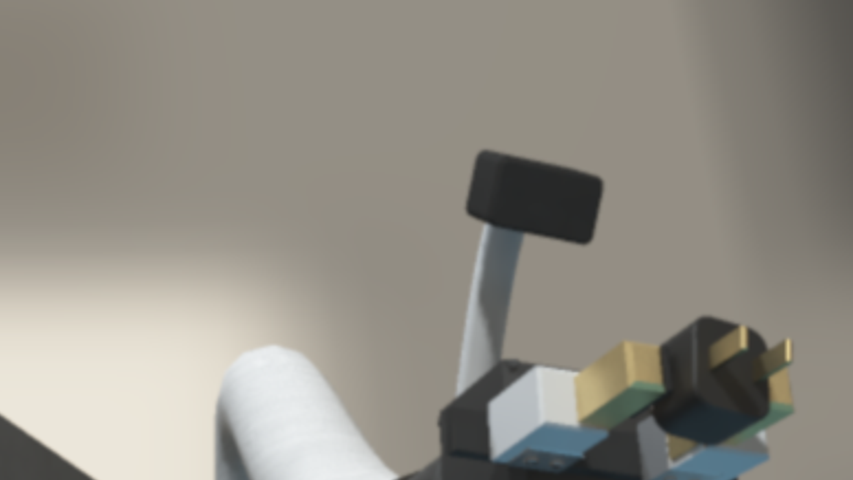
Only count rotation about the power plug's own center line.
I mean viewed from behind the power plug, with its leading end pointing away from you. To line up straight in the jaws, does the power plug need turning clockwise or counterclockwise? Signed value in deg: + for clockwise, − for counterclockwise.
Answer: +7

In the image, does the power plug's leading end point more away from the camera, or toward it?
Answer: toward

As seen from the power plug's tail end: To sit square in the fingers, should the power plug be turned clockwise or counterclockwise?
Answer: clockwise
